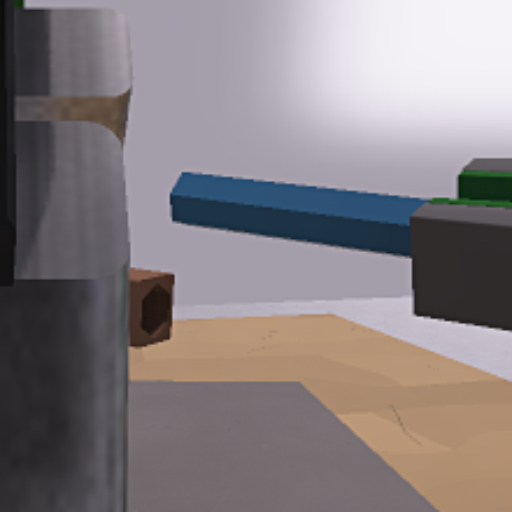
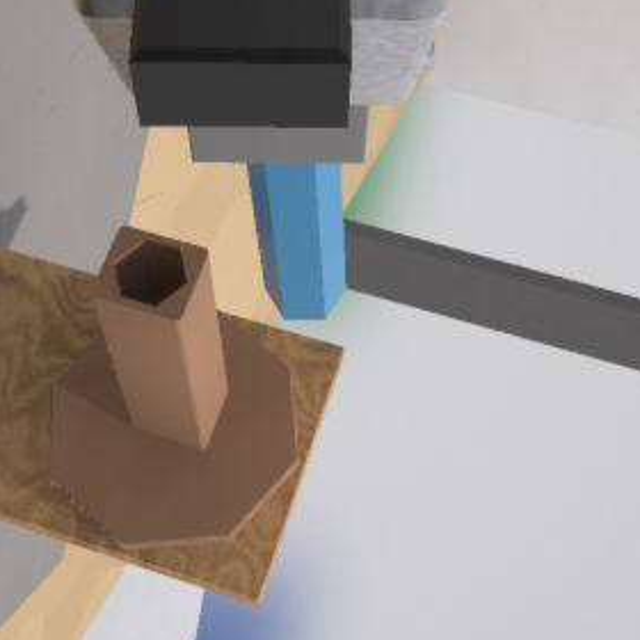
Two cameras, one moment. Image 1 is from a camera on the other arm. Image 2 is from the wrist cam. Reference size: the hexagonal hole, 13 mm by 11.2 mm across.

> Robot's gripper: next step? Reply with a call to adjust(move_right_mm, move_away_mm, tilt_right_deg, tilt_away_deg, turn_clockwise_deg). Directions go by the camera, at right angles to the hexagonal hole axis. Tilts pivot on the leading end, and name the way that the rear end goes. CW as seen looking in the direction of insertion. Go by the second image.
adjust(-24.1, 10.1, 2, -1, 17)
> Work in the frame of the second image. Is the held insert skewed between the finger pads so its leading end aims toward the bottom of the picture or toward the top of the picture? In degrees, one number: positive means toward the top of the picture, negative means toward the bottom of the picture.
-0.8
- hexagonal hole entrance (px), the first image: (155, 310)
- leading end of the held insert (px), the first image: (184, 198)
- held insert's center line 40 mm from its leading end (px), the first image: (360, 221)
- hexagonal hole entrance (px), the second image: (149, 272)
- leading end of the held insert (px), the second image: (305, 288)
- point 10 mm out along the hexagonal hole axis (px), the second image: (143, 241)
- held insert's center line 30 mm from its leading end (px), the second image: (295, 181)
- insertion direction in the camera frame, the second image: [0.04, 0.51, 0.86]
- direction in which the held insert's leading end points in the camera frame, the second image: [0.08, 0.52, 0.85]
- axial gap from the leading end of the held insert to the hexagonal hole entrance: 6.8 mm
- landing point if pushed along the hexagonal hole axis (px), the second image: (305, 308)
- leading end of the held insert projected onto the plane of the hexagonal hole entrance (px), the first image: (158, 196)
